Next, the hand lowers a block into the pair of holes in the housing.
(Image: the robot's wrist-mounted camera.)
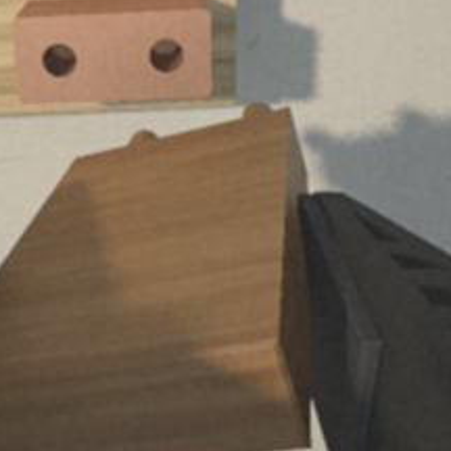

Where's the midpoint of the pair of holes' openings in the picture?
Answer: (112,58)

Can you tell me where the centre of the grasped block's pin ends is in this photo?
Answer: (201,130)

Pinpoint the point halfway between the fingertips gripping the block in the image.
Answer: (139,255)

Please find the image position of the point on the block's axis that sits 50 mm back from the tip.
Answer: (138,311)

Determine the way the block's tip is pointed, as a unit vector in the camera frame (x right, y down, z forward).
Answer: [0.19, -0.40, 0.90]

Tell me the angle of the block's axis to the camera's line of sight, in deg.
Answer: 22 degrees

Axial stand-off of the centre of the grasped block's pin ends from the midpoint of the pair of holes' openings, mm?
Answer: Can't tell exactly from nearly end-on: probably 10 to 24 mm. A side view would settle it.

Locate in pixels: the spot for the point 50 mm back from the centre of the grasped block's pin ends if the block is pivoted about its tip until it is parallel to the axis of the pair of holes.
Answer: (239,304)

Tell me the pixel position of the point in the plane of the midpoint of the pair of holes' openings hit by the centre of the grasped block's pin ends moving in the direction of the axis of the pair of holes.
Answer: (194,100)

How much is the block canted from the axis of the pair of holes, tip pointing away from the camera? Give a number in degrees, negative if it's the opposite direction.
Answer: -1

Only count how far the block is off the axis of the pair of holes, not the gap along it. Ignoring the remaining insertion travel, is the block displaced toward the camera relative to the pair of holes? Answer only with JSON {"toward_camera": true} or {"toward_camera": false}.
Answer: {"toward_camera": false}

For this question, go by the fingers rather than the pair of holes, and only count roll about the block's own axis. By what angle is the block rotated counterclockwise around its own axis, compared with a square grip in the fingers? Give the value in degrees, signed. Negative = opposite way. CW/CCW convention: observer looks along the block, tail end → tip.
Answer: 18

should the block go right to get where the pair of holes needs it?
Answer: no

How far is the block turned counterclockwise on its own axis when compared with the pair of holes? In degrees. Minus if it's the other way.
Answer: 16

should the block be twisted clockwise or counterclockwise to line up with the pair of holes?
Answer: clockwise
